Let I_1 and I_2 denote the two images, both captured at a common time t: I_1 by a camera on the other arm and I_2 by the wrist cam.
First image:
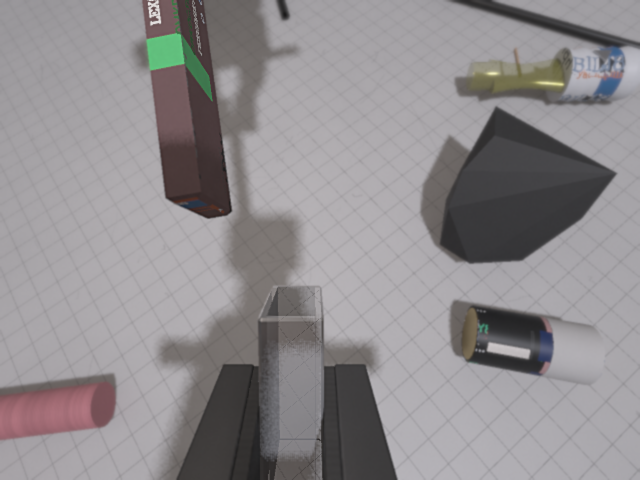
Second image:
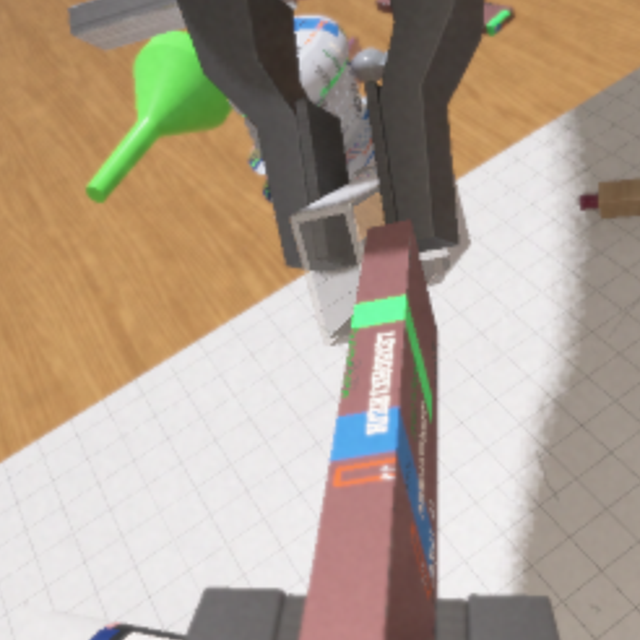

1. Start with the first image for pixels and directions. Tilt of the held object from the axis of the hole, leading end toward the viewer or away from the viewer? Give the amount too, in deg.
15° toward
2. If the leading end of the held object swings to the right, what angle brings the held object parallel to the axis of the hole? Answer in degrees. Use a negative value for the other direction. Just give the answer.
-7
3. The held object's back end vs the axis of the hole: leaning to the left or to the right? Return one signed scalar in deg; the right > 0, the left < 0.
-7
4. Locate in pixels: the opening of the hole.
(294,299)
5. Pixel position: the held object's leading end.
(203,210)
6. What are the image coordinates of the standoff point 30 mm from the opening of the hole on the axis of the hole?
(292,124)
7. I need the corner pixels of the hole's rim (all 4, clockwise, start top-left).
(277,286), (315,286), (315,315), (266,315)
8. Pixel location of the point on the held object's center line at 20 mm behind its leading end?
(189,99)
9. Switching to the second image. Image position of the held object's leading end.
(404,277)
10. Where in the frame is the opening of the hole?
(336,276)
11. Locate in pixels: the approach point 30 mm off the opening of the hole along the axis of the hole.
(257,340)
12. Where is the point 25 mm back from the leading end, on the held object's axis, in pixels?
(396,383)
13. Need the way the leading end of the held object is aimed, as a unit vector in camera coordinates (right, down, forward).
[0.04, -0.40, 0.91]
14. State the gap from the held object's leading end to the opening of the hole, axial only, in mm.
15.8
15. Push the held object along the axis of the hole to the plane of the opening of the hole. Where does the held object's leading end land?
(431,249)
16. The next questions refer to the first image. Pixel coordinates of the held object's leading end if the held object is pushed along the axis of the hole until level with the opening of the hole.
(207,301)
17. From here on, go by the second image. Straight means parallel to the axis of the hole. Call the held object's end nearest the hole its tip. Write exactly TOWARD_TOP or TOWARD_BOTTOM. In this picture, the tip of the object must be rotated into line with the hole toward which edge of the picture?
TOWARD_BOTTOM
